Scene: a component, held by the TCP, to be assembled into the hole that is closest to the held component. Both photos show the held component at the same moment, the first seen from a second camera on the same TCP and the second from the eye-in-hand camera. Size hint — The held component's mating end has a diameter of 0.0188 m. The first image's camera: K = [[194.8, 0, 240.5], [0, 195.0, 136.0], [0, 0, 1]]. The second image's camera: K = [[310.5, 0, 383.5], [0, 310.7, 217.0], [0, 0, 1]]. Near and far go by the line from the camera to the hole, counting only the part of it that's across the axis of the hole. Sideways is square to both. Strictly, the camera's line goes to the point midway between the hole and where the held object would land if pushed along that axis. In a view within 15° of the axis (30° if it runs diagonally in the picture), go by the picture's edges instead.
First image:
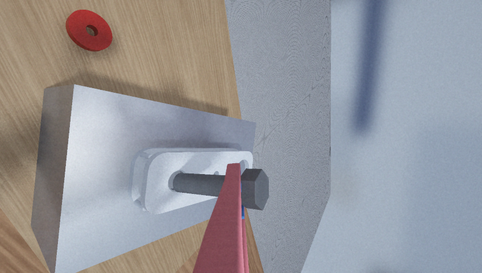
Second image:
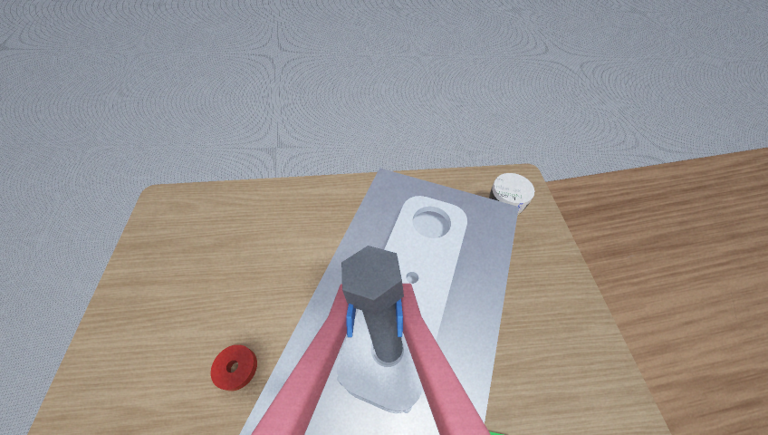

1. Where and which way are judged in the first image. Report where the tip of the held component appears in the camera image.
(180, 182)
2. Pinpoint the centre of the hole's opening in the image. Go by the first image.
(177, 180)
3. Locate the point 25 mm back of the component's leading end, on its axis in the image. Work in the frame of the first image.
(199, 184)
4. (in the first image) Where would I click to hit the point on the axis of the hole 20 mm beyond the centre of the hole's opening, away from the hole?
(190, 186)
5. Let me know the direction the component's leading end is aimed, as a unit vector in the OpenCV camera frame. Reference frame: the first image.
[-0.88, 0.05, 0.47]
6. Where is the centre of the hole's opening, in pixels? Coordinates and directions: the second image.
(387, 349)
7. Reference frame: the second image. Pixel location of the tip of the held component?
(388, 348)
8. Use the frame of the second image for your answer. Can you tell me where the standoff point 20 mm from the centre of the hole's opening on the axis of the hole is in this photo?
(387, 342)
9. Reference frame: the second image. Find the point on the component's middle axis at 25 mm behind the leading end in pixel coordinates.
(384, 331)
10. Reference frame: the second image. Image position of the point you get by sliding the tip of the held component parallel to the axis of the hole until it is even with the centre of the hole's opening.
(388, 349)
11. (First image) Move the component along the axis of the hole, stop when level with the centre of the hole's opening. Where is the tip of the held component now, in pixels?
(178, 181)
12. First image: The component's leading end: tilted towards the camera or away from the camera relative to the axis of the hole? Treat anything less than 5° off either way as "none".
none
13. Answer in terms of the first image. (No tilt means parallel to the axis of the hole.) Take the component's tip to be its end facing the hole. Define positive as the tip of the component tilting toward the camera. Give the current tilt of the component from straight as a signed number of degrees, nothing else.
3
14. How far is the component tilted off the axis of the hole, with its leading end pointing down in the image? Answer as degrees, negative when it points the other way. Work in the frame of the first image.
12
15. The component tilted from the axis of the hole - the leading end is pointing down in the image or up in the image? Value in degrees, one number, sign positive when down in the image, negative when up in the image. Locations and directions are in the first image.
12
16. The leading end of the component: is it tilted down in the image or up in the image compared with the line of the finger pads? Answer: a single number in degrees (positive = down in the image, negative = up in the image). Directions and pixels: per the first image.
6
